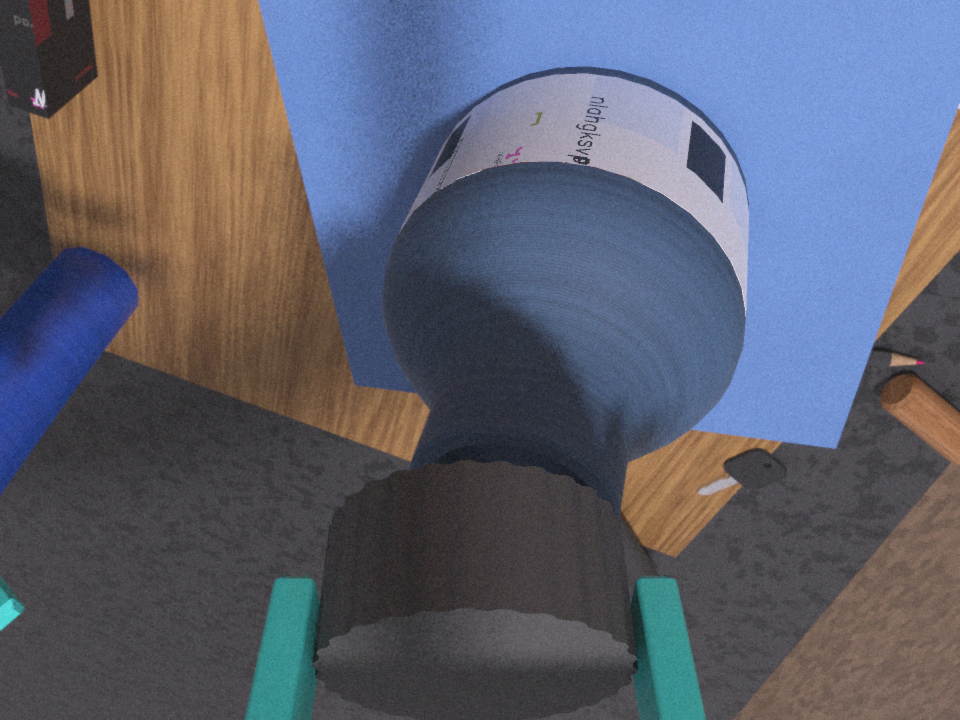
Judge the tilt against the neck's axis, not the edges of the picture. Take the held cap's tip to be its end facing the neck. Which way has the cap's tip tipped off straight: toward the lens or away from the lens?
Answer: Toward the lens, by 3°.

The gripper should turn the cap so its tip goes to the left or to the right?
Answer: So the tip goes to the right.

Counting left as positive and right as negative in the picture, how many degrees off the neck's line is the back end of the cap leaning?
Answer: -14°

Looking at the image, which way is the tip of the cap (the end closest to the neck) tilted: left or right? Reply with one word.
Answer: left

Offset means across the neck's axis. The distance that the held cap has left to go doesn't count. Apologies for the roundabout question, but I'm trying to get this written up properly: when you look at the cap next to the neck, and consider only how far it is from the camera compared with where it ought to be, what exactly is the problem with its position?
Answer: It's too close to the camera

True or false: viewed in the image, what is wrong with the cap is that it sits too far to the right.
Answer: False

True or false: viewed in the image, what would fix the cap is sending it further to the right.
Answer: True

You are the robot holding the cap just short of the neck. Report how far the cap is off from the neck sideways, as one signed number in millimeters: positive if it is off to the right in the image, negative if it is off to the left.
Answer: -4.6 mm
